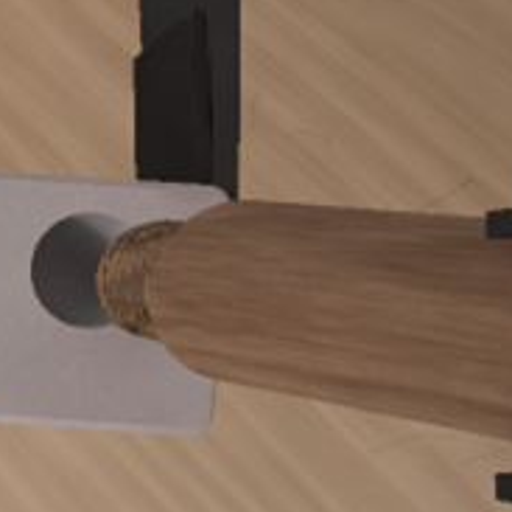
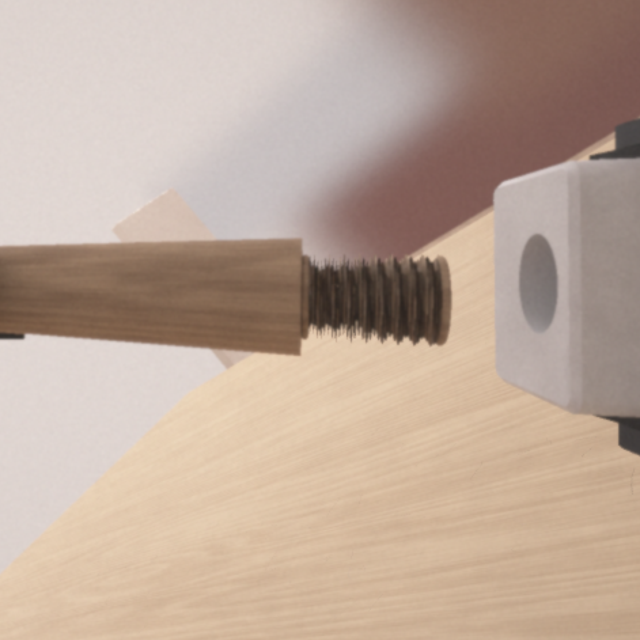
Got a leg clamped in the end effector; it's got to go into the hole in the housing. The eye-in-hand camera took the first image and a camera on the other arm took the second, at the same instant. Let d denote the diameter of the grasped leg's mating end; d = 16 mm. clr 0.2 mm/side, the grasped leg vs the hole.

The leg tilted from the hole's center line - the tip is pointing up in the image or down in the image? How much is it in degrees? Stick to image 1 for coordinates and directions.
Up, 5 degrees

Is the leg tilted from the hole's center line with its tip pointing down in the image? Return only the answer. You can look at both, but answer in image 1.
No

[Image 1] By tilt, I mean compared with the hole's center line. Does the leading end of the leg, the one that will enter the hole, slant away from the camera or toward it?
away

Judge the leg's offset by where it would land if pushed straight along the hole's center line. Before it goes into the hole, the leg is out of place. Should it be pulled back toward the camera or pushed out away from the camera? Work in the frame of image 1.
Pulled back
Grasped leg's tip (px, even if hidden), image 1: (155, 279)
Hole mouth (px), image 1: (89, 270)
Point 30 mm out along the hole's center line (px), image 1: (195, 263)
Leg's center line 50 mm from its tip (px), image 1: (378, 310)
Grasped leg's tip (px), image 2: (444, 300)
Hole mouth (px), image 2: (537, 283)
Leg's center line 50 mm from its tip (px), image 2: (154, 292)
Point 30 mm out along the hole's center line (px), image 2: (342, 283)
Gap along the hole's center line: 13.6 mm
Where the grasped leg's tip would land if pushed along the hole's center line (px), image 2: (534, 301)
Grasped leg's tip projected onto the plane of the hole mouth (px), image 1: (110, 281)

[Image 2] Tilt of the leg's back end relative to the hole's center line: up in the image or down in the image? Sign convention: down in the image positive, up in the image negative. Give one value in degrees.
-1
